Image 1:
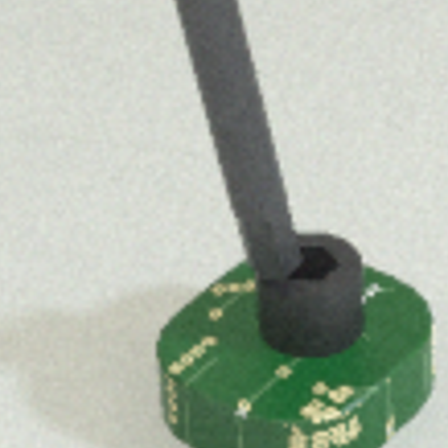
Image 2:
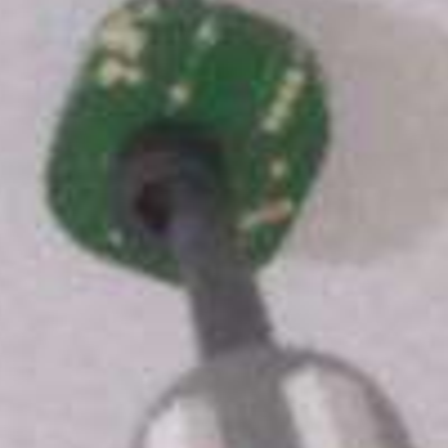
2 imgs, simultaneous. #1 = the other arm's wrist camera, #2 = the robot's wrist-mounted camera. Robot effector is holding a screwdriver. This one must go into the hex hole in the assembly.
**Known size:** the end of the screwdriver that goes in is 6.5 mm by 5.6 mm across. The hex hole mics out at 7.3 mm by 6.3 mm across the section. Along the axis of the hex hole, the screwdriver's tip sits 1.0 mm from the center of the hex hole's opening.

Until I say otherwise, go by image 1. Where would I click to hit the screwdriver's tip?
(275, 263)
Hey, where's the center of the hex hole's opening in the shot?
(308, 263)
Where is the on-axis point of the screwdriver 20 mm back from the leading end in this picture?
(241, 134)
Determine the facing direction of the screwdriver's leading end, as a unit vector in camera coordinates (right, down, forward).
[0.21, 0.78, 0.59]
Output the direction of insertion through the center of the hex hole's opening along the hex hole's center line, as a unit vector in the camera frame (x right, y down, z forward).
[0.07, 0.87, 0.49]
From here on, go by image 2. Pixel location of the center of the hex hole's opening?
(166, 206)
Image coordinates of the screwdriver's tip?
(198, 193)
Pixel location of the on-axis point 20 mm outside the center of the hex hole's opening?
(157, 298)
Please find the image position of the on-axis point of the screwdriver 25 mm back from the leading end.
(217, 268)
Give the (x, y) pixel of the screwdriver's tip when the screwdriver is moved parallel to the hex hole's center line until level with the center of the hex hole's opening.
(198, 188)
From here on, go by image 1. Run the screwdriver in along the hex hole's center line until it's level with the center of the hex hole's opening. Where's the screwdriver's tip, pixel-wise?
(275, 270)
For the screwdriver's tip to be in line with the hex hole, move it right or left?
right
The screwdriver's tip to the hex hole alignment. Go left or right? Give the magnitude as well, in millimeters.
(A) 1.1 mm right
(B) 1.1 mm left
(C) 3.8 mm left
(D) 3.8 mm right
D
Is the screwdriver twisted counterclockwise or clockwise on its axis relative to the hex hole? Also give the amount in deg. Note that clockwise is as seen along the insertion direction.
2° clockwise
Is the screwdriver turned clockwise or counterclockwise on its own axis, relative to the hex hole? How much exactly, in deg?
2° clockwise
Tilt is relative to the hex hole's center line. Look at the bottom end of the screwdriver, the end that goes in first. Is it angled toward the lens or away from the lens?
away
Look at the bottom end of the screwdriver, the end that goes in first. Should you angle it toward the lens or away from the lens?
toward
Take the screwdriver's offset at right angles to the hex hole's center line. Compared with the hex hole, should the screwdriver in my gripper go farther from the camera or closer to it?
It should go farther from the camera.
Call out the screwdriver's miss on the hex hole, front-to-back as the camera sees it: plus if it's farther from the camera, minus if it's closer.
-1.0 mm
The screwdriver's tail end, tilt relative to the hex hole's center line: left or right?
left
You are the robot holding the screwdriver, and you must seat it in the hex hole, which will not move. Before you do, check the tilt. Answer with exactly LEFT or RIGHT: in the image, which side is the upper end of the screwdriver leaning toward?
LEFT
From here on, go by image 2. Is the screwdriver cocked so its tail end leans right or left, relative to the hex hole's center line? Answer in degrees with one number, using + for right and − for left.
5
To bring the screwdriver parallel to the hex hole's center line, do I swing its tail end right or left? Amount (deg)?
5° left
